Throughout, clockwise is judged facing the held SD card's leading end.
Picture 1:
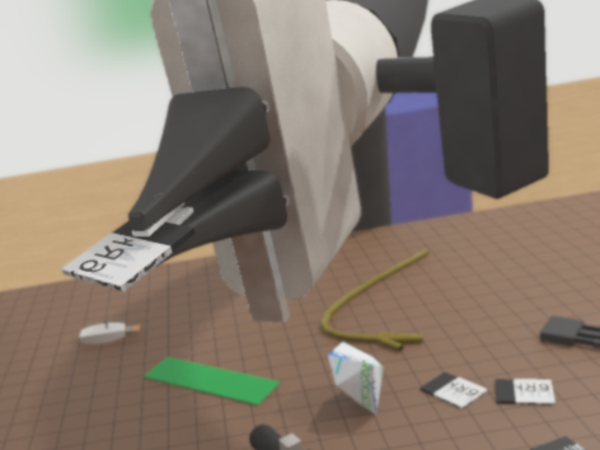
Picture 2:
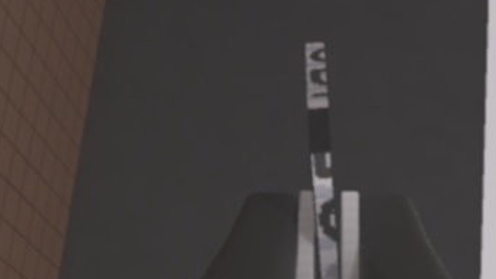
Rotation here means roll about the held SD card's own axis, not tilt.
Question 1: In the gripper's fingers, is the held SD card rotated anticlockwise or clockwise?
Clockwise
